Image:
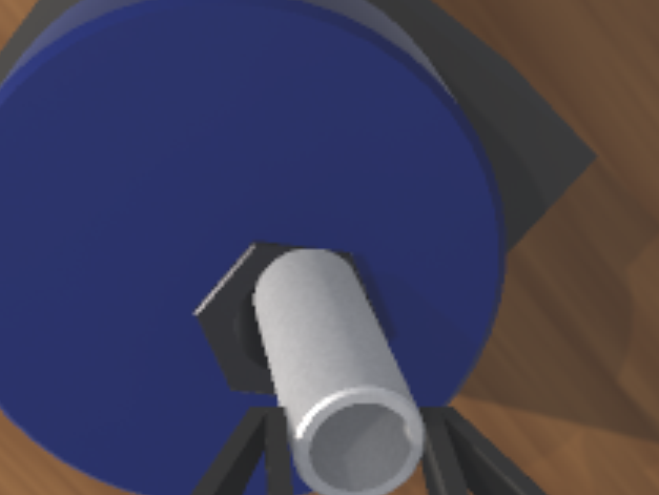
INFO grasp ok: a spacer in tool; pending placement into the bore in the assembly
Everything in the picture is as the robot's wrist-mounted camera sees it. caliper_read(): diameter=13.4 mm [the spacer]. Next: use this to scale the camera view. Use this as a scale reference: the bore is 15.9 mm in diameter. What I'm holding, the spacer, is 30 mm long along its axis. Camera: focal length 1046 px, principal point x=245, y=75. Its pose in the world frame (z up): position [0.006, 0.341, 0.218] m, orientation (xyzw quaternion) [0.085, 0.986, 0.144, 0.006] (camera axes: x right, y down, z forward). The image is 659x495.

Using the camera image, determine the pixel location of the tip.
x=306, y=296
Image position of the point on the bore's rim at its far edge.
x=295, y=373
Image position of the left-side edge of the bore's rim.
x=235, y=331
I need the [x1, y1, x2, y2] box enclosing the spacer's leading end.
[254, 248, 358, 343]
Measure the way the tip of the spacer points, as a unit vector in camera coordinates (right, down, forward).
[-0.12, -0.29, 0.95]
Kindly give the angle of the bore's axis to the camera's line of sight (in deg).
30°
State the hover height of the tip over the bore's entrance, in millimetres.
16.2 mm
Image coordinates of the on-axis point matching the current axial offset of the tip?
x=296, y=389
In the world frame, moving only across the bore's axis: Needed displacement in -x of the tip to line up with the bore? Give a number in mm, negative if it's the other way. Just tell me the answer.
-3.4
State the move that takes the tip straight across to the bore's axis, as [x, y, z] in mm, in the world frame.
[3.4, 13.0, 0.0]
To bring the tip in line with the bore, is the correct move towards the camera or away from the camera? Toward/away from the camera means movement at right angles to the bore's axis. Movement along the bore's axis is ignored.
Away
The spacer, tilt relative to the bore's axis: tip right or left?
Left
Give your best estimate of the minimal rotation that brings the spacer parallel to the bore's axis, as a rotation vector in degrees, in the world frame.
[2, 6, 0]
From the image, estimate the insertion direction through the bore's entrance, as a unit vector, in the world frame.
[0.00, 0.00, -1.00]
